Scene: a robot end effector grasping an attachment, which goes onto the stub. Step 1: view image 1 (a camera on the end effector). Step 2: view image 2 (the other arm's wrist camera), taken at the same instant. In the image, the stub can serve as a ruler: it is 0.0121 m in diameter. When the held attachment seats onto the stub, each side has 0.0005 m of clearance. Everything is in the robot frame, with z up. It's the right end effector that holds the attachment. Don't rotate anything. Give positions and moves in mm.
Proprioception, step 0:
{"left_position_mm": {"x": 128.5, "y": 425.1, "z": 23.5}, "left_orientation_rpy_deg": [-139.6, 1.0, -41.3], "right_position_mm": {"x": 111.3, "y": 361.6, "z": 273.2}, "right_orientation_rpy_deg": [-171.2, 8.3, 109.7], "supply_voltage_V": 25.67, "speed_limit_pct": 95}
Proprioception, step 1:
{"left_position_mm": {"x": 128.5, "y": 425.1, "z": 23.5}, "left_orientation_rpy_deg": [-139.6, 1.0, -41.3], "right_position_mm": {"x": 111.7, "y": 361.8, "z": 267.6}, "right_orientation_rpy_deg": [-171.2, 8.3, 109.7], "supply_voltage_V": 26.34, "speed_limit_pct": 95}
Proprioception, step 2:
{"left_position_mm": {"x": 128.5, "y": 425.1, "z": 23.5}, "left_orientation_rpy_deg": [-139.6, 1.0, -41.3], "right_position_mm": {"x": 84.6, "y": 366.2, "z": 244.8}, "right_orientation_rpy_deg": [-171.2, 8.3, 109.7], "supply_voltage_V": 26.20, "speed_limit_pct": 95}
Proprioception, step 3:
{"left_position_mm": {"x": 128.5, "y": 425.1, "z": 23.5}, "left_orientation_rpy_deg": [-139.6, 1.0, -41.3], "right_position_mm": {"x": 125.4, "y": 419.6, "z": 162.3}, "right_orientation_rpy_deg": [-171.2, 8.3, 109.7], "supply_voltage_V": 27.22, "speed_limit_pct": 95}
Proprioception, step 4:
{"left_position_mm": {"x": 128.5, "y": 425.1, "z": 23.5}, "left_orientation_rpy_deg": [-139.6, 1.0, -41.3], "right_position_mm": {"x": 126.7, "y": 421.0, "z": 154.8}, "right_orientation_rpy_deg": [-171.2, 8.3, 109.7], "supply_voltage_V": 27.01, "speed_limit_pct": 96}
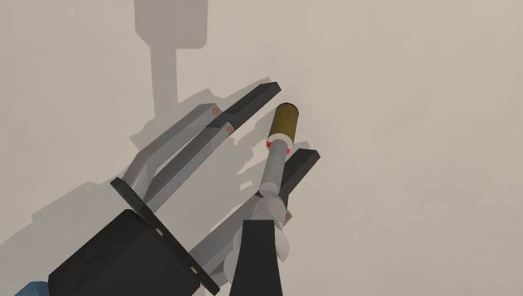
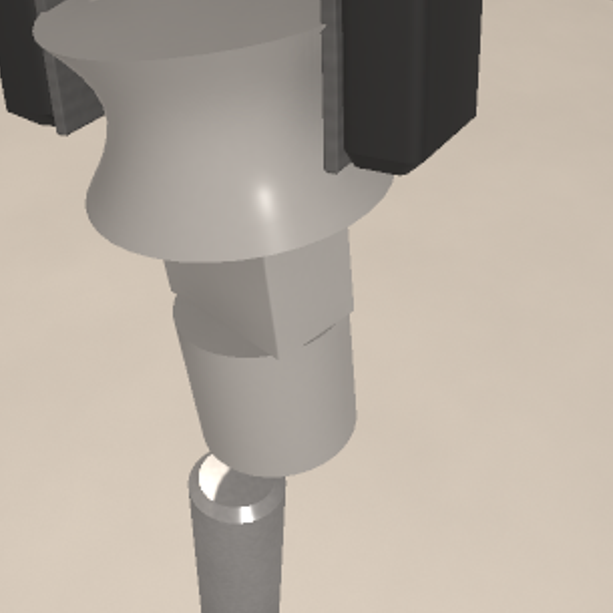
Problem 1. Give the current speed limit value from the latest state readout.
96%
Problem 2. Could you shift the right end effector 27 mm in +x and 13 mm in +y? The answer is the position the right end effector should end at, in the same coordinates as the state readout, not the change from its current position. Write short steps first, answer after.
Now at {"x": 126.7, "y": 421.0, "z": 154.8}
Move by {"x": 27.0, "y": 13.0, "z": 0.0}
x: 126.7 + 27.0 = 153.7
y: 421.0 + 13.0 = 434.0
z: 154.8 + 0.0 = 154.8
Answer: {"x": 153.7, "y": 434.0, "z": 154.8}
